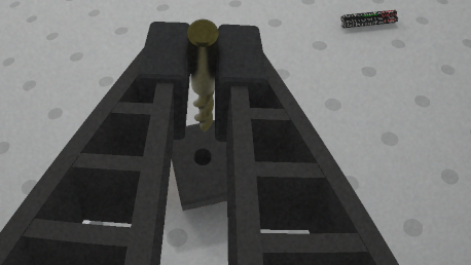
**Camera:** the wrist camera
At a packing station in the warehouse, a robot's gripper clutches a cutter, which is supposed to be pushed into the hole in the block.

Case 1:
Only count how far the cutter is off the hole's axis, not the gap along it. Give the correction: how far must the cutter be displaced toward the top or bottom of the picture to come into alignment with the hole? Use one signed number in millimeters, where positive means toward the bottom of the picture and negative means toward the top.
+0.8 mm
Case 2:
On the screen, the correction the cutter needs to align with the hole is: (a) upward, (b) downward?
(b) downward
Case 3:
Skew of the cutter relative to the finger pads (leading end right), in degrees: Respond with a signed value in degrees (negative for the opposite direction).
1
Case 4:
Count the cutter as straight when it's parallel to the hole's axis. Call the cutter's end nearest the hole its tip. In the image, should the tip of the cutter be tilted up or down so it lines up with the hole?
down
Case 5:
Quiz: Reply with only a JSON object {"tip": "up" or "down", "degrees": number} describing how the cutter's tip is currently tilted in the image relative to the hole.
{"tip": "up", "degrees": 2}
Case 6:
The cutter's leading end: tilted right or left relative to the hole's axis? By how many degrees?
Right, 1 degree
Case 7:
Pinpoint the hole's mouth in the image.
(202, 156)
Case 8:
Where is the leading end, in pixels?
(203, 123)
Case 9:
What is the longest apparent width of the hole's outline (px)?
18 px
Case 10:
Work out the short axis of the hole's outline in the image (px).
17 px
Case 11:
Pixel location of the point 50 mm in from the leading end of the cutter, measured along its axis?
(203, 48)
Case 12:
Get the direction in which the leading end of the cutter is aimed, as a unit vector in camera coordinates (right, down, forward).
[0.02, 0.30, 0.95]
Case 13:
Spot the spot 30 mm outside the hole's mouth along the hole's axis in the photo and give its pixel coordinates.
(203, 134)
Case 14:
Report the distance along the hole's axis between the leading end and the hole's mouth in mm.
Unclear when looking along the axis: roughly 30 to 47 mm. A look from the side would settle it.
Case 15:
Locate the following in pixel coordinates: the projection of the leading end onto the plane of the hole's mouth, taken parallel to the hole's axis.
(202, 154)
